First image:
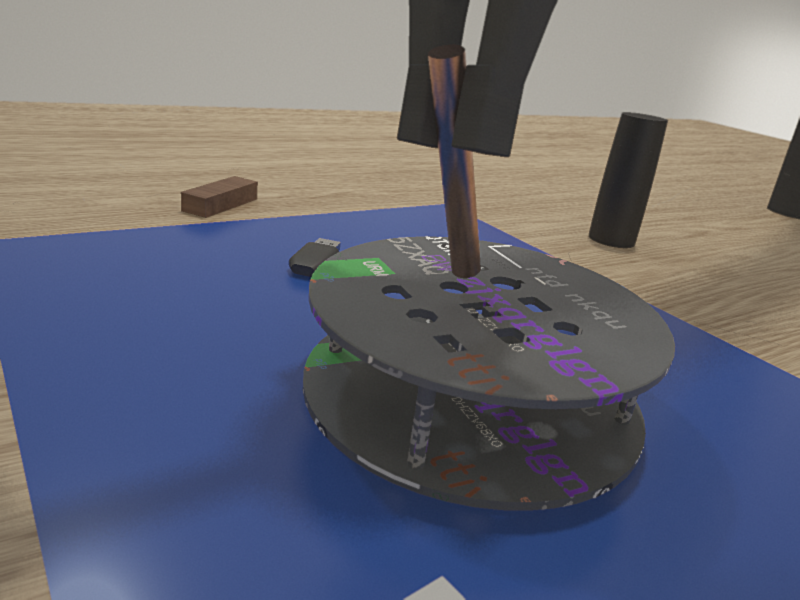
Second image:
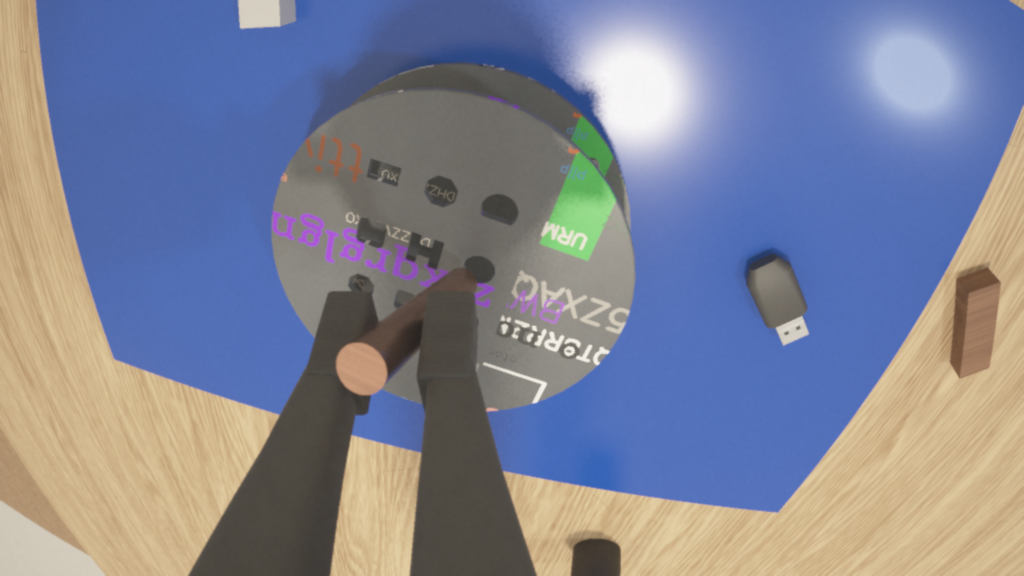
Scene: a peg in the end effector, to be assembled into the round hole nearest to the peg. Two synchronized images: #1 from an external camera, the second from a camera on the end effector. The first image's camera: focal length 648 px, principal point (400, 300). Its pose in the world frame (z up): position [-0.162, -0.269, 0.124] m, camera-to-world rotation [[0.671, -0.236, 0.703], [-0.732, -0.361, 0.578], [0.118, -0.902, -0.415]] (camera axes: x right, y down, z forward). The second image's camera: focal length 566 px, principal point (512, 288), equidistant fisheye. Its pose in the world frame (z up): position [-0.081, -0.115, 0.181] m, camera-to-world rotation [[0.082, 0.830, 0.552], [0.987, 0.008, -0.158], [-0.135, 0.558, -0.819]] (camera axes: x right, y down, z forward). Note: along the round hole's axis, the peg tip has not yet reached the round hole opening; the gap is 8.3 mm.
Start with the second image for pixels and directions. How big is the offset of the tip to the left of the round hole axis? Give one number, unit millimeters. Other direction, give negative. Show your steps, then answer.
Tip at (461, 283), round hole at (478, 269)
Gap along the axis ≈ 8.3 mm
Pushed straight in, it lands at (466, 268)
Its miss has a component of 11.9 px left
Scale that way ≈ 3.24 px/mm
Offset = 11.9 / 3.24 = 3.7 mm
Final answer: +3.7

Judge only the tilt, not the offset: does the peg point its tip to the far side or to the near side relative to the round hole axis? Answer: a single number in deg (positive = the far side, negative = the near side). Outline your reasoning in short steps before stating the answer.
Tip at (461, 283)
50 mm back along its center line: (404, 332)
If it were straight, that would be at (416, 404)
The difference has a component of 52.6 px to the near side
At about 3.13 px/mm, that's 52.6 / 3.13 = 16.8 mm
Its rear end leans asin(16.8 / 50) = 20° that way, so its tip points to the far side
Final answer: +20

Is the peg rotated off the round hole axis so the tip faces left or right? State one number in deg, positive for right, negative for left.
+9
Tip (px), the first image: (466, 269)
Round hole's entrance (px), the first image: (454, 287)
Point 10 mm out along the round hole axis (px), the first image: (458, 260)
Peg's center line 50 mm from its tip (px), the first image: (453, 132)
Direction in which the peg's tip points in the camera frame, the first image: [0.14, 0.75, 0.65]
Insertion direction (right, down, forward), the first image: [-0.12, 0.90, 0.42]
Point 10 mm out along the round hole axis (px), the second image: (472, 288)
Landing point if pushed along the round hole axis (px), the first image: (462, 291)

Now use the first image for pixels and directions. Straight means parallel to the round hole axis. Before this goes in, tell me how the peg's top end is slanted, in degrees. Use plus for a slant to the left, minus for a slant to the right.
+12°

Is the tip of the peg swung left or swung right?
It's swung right.

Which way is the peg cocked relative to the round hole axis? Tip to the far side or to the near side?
Far side

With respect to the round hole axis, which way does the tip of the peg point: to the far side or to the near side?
Far side
